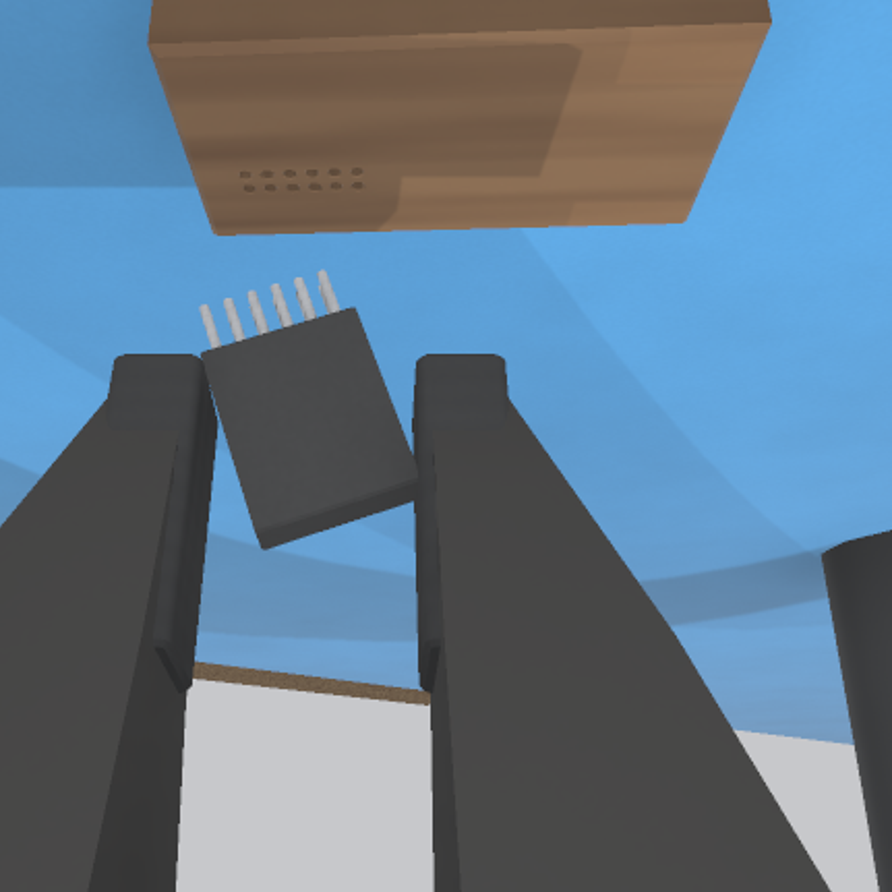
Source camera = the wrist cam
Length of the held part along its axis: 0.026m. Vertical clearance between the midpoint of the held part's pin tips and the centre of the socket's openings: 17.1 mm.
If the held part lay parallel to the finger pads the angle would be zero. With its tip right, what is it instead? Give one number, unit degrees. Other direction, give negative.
-19
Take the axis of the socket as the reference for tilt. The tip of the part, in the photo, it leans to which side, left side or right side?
left
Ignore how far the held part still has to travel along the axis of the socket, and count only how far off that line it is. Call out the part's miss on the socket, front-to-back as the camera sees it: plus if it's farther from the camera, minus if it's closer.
-3.0 mm
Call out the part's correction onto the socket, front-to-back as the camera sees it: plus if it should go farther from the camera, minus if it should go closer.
+3.0 mm
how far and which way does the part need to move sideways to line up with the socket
3.6 mm right
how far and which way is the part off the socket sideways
3.6 mm left
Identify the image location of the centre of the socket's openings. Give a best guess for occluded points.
x=302, y=181
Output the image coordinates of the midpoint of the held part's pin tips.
x=264, y=296
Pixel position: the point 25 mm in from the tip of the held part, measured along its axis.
x=338, y=510
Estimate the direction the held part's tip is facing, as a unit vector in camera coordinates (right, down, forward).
[-0.32, -0.87, 0.37]
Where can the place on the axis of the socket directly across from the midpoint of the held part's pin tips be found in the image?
x=298, y=312
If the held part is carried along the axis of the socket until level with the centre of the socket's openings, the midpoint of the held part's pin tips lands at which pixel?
x=270, y=162
